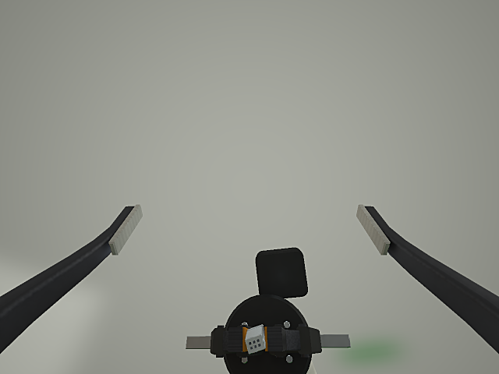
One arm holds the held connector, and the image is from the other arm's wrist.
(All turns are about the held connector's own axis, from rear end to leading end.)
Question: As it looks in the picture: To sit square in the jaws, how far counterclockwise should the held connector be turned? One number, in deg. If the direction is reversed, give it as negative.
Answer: -16

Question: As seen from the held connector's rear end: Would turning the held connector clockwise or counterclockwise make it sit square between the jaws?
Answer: Counterclockwise

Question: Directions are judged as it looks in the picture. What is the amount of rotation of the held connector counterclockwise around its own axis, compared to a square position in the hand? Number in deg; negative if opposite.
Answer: +16
